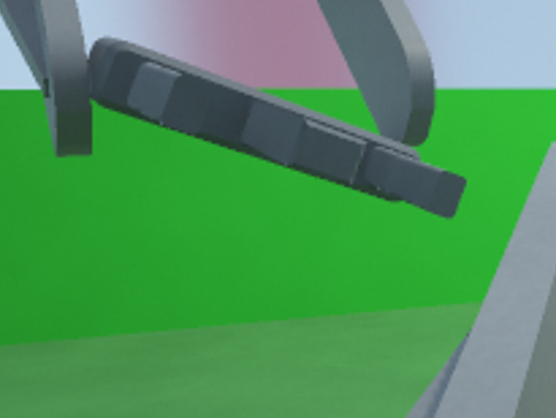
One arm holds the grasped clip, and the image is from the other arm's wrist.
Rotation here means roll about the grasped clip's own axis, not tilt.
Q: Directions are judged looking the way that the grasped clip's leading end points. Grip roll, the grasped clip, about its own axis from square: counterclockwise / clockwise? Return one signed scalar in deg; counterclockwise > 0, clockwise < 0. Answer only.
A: 22
